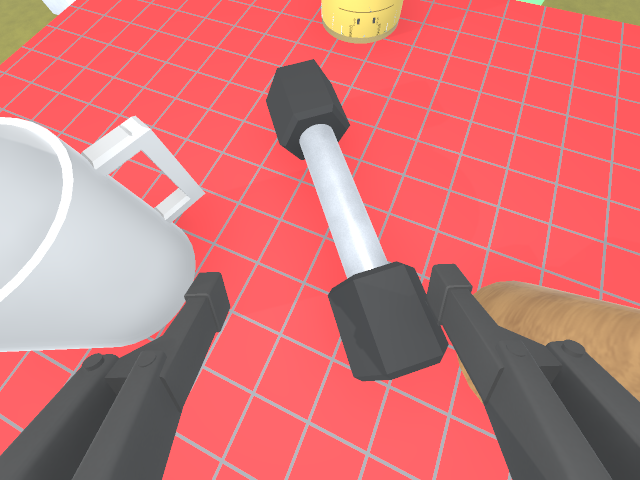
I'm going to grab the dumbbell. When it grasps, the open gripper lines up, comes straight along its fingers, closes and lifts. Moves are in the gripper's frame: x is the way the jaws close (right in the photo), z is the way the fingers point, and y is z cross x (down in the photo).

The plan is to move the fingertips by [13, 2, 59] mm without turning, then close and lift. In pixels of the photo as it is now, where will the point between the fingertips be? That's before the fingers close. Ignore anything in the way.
[345, 227]

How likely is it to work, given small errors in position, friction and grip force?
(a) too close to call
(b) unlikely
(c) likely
a

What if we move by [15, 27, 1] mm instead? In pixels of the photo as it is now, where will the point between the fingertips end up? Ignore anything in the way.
[359, 327]

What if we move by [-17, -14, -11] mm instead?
[280, 278]

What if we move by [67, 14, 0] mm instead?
[475, 306]

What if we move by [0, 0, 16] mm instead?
[325, 265]

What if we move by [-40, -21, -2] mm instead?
[223, 252]

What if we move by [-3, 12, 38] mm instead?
[321, 260]

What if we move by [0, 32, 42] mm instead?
[326, 284]
